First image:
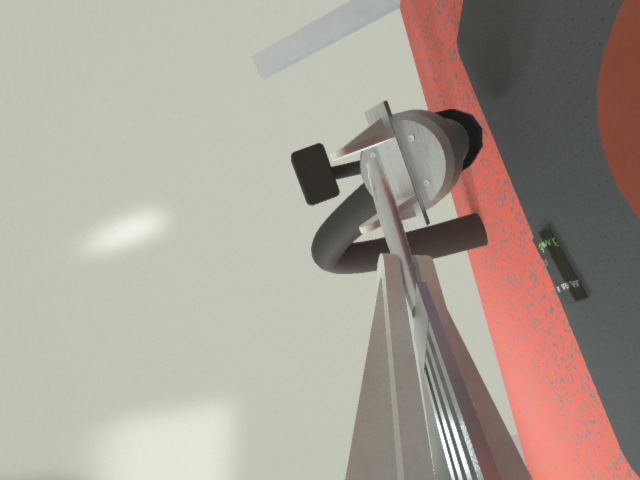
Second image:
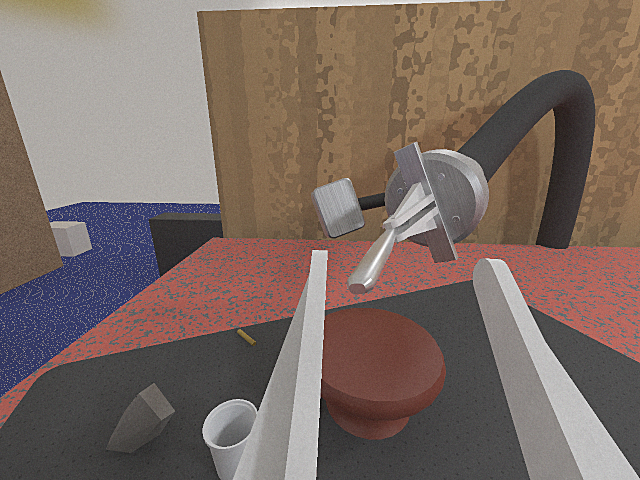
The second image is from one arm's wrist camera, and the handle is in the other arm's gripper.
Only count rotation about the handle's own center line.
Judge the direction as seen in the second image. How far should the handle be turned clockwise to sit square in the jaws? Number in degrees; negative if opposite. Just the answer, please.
-9.7
